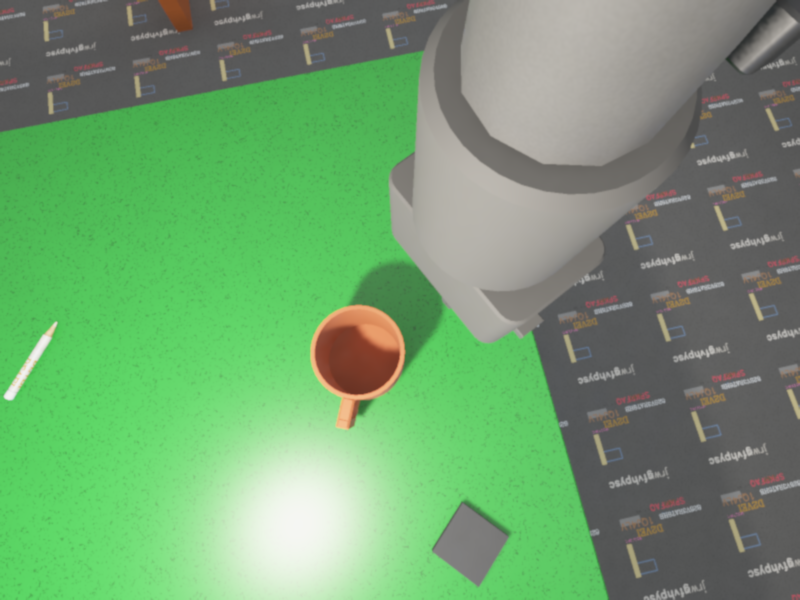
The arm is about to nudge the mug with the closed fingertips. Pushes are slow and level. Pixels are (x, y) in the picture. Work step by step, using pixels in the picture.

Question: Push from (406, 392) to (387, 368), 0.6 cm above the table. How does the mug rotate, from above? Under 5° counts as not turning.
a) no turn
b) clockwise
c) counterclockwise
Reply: Center of mass: (361, 362)
Looking along the push, its line passes 1.8 cm right of the center of mass.
Pushing on the right turns it counterclockwise.
Answer: c
